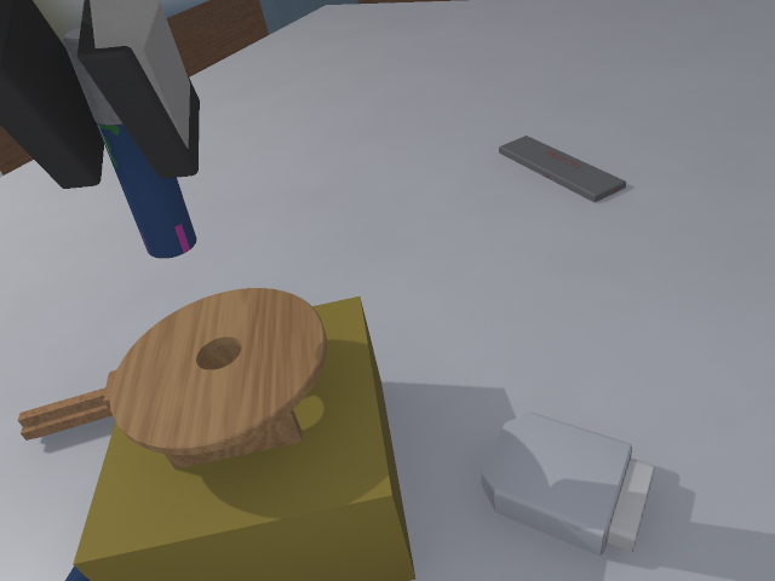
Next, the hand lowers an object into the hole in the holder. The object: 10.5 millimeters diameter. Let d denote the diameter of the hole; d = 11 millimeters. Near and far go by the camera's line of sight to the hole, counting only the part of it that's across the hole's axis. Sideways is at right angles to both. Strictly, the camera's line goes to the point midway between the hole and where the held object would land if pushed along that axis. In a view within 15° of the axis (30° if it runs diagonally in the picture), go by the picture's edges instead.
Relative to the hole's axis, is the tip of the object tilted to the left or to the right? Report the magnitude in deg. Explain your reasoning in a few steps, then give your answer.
Tip at [172, 245]
20 mm back along its center line: [141, 160]
If it were straight, that would be at [132, 162]
The difference has a component of 8.8 px to the right
At about 5.38 px/mm, that's 8.8 / 5.38 = 1.6 mm
Its tail end leans asin(1.6 / 20) = 5° that way, so its tip points to the left
Answer: 5 deg left

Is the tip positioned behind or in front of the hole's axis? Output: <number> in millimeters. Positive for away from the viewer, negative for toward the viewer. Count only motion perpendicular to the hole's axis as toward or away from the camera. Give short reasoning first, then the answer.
Tip at [172, 245], hole at [218, 352]
Gap along the axis ≈ 27.8 mm
Pushed straight in, it lands at [216, 337]
Its miss has a component of 14.7 px away from the viewer
Scale that way ≈ 2.55 px/mm
Offset = 14.7 / 2.55 = 5.8 mm
Answer: +5.8
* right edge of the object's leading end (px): [195, 238]
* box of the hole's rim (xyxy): [196, 336, 241, 369]
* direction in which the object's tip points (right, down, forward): [0.07, 0.78, 0.62]
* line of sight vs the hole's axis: 51 deg
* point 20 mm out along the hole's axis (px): [187, 288]
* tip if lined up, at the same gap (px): [173, 259]
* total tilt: 5 deg
